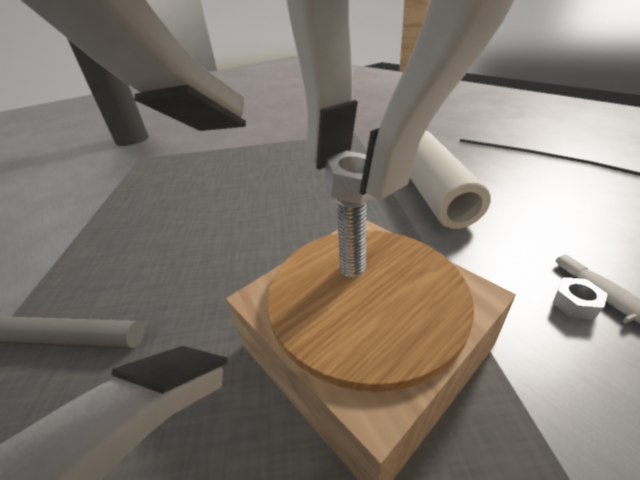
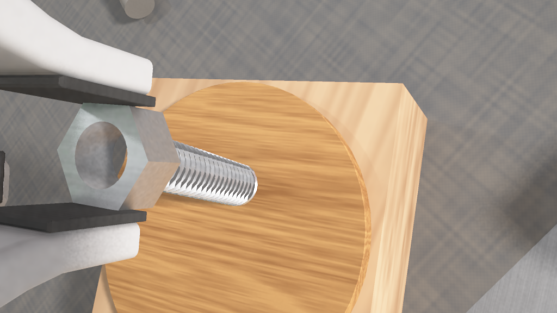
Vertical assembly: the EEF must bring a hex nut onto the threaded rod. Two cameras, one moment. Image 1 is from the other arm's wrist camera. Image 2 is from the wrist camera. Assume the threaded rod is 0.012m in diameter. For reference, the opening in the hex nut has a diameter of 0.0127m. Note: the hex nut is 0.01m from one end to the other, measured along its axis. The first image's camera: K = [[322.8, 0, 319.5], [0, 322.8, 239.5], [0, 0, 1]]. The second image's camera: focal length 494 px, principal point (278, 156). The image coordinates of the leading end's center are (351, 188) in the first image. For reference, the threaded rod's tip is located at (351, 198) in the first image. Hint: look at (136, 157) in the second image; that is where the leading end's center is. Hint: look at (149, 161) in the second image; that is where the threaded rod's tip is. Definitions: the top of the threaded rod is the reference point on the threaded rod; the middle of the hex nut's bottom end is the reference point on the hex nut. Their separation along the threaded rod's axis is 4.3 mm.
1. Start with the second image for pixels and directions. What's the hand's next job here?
Swing the hex nut's tail end 8° toward the top of the picture and 5° further from the camera, pivoting on its leading end. Then push it straight on.
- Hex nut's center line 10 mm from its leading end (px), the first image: (355, 165)
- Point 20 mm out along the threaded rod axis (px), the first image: (350, 149)
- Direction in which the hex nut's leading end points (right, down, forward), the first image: [-0.07, 0.75, 0.66]
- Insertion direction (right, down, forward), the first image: [0.07, 0.79, 0.61]
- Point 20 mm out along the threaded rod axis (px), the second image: (74, 140)
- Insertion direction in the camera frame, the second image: [0.44, 0.19, 0.88]
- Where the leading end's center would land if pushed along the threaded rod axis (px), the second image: (150, 161)
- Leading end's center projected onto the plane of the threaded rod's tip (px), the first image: (351, 198)
